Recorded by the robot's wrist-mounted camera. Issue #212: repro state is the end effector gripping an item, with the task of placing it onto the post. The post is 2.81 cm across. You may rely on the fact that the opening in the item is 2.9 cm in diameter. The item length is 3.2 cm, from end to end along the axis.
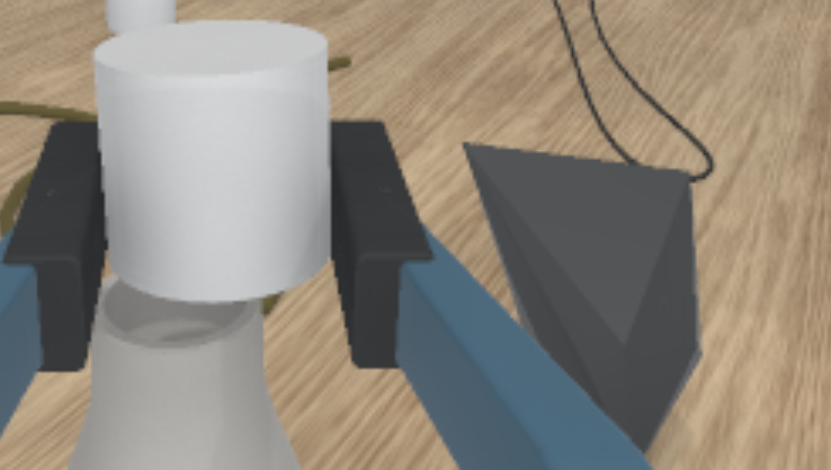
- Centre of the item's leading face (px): (220, 251)
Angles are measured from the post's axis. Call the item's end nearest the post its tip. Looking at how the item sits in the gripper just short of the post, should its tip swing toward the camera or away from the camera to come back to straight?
Its tip should swing 5° away from the camera.
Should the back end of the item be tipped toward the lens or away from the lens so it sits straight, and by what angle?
Toward the lens, 5°
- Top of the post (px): (175, 299)
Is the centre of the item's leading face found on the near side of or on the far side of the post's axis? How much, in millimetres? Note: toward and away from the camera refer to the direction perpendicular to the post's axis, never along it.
8.2 mm to the near side
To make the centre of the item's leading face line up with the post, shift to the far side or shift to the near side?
Far side
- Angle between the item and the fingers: 96°
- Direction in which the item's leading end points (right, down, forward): [0.05, 0.97, 0.24]
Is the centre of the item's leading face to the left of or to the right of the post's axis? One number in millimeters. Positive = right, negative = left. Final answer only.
7.3
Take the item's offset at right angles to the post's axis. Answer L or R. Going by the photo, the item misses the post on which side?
R
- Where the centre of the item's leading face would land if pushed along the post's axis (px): (222, 326)
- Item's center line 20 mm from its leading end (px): (214, 123)
